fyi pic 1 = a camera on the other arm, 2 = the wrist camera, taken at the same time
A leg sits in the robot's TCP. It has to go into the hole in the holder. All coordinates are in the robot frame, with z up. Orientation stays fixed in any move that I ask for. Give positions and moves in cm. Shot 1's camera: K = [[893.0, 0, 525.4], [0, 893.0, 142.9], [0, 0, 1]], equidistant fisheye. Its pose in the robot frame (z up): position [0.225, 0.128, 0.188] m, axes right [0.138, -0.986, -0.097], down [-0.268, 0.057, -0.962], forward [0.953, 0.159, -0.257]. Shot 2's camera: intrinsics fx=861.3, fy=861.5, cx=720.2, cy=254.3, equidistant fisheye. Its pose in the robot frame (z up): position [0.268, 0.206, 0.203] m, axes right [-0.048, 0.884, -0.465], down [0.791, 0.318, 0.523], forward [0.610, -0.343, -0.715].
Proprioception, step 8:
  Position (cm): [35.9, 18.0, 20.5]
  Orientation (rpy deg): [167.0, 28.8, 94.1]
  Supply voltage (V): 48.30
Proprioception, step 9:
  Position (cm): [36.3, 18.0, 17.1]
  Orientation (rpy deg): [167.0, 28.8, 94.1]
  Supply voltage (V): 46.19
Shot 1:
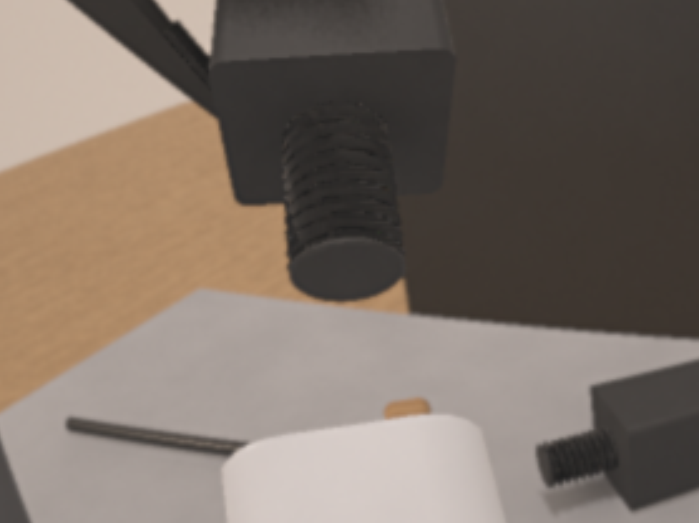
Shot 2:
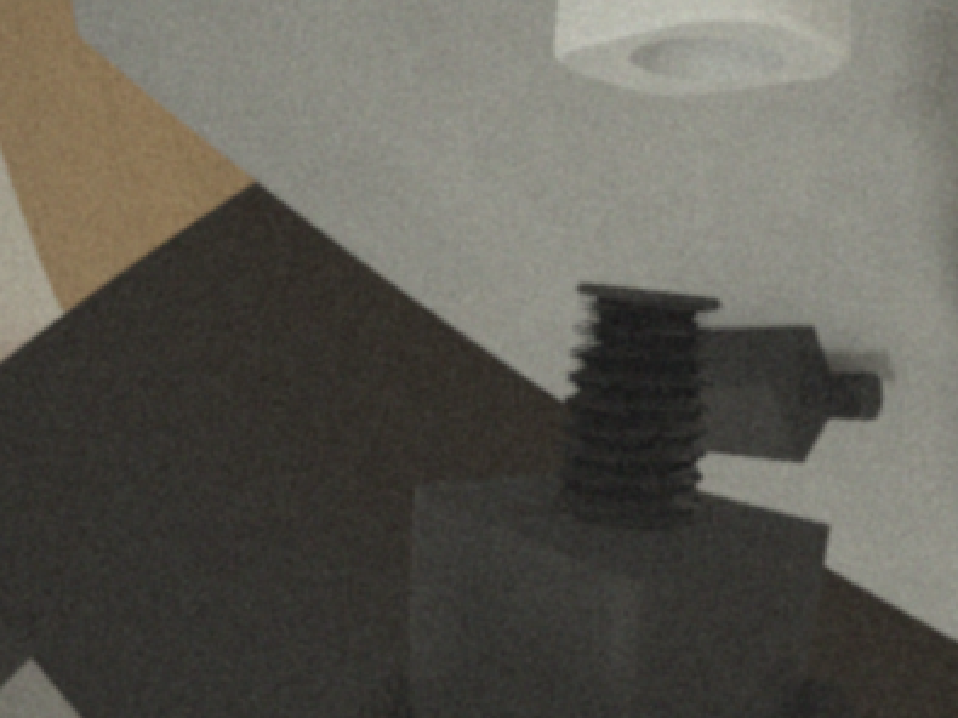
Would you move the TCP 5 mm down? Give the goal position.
[36.3, 18.0, 16.6]

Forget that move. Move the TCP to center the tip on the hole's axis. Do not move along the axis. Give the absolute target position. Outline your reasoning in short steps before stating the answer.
Now at [36.3, 18.0, 17.1]
Move by [0.0, 0.5, -0.2]
x: 36.3 + 0.0 = 36.3
y: 18.0 + 0.5 = 18.5
z: 17.1 - 0.2 = 16.9
=> [36.3, 18.5, 16.9]
